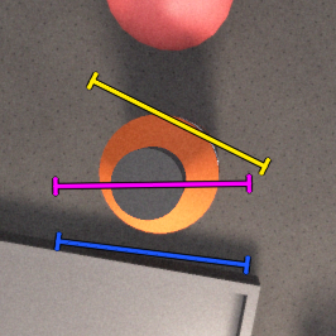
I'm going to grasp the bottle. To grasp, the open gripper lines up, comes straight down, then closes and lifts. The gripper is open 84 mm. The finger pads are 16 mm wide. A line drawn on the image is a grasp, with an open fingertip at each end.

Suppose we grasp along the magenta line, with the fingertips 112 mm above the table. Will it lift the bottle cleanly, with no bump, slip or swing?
Yes.
